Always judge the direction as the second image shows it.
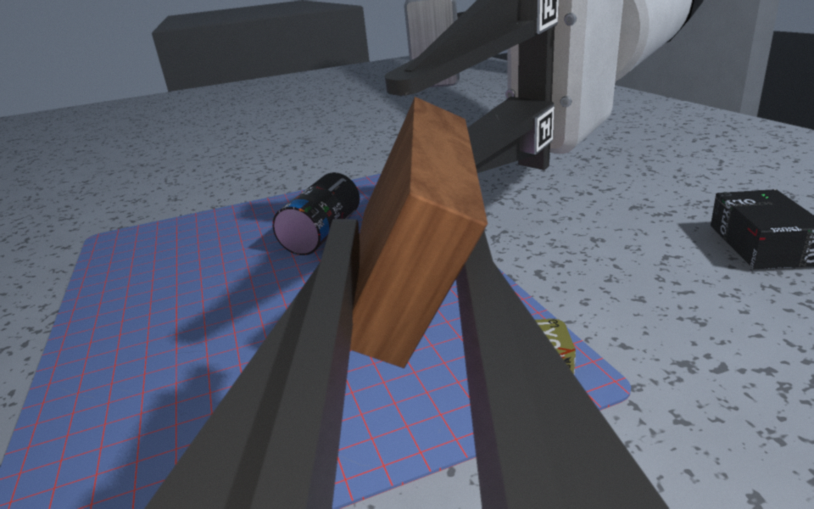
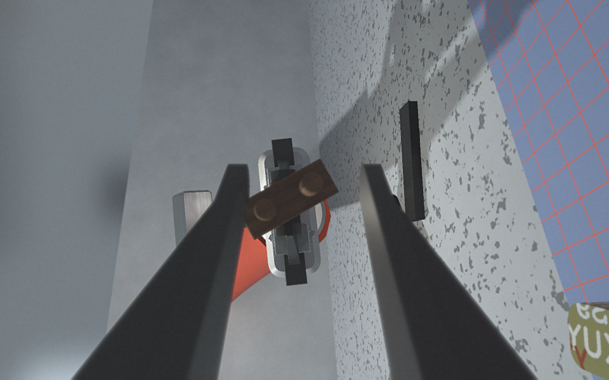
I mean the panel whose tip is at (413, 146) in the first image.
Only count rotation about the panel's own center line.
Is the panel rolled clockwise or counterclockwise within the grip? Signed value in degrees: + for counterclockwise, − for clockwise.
23.5
